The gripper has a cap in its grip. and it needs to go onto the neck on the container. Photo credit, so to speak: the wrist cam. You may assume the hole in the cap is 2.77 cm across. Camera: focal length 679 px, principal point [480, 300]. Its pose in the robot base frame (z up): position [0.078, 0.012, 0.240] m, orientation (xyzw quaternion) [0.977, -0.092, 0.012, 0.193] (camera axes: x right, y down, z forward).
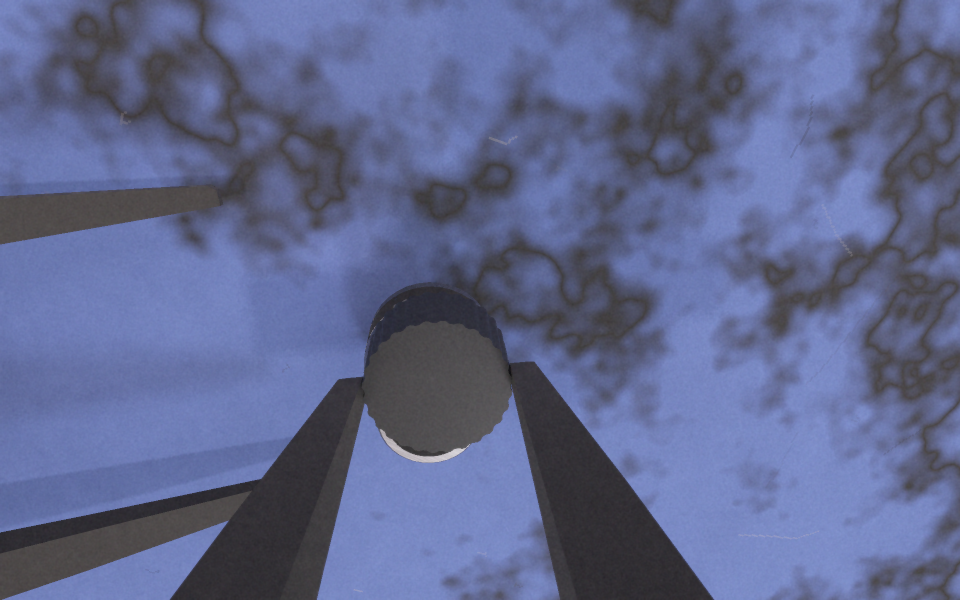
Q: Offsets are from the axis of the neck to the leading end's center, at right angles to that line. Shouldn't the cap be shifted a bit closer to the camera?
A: No
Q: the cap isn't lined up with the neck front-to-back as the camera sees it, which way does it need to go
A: back, away from the camera
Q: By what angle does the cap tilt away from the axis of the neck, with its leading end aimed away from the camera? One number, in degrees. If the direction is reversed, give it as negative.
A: 0
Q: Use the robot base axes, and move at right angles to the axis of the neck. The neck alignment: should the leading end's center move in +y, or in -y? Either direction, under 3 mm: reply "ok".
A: -y
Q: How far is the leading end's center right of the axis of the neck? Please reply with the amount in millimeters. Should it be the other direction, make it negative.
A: +1.9
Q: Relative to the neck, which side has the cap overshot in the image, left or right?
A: Right
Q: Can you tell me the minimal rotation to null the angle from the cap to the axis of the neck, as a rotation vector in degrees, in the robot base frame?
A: [0, 0, 0]
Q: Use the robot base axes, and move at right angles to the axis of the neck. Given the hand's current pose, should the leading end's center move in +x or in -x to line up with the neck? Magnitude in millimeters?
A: 5.9 mm -x
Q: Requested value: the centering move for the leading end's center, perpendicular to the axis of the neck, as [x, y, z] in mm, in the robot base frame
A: [-5.9, -18.5, 0.0]
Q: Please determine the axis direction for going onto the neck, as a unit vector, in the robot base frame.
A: [0.00, 0.00, -1.00]
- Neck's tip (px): [429, 420]
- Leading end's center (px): [437, 354]
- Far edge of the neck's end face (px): [428, 462]
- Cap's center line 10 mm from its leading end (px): [437, 374]
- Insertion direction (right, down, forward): [-0.06, -0.38, 0.93]
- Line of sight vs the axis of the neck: 32 degrees
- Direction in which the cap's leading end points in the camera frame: [-0.06, -0.38, 0.93]
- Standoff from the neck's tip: 1.2 mm
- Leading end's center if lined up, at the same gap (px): [429, 423]
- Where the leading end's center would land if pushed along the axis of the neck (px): [437, 352]
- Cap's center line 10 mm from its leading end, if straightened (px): [437, 374]
